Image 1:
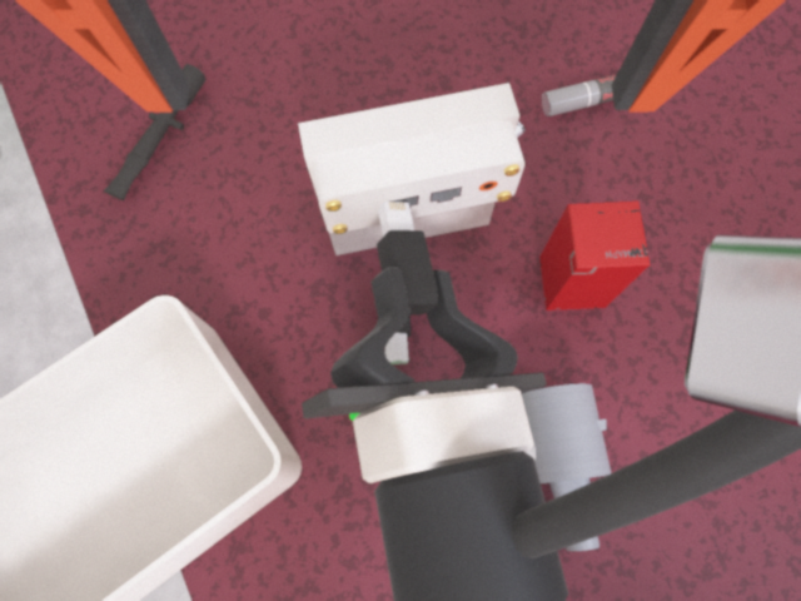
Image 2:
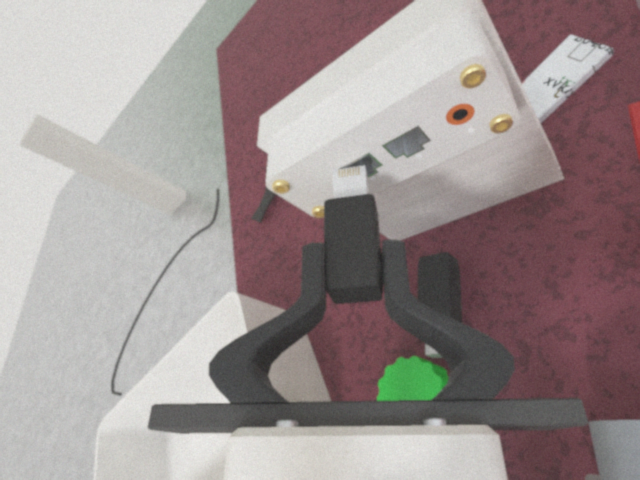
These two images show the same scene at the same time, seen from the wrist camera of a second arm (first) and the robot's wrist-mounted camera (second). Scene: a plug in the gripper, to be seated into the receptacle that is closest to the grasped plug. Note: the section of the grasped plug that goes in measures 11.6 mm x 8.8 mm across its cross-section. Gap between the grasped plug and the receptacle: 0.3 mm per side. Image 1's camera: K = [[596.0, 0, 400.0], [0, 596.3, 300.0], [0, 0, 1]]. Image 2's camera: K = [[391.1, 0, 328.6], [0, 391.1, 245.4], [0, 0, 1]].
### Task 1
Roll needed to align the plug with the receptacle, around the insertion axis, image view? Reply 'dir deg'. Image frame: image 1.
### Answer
ccw 27
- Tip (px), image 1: [392, 205]
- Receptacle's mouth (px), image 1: [403, 202]
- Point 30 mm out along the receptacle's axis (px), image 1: [418, 267]
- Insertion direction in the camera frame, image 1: [-0.21, -0.93, 0.30]
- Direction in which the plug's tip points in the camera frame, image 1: [-0.19, -0.93, 0.30]
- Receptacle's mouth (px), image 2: [360, 167]
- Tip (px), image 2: [350, 173]
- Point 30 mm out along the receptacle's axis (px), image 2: [365, 239]
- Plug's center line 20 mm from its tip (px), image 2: [352, 219]
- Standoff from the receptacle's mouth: 0 mm
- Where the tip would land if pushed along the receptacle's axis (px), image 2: [350, 172]
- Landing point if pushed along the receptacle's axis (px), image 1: [392, 205]
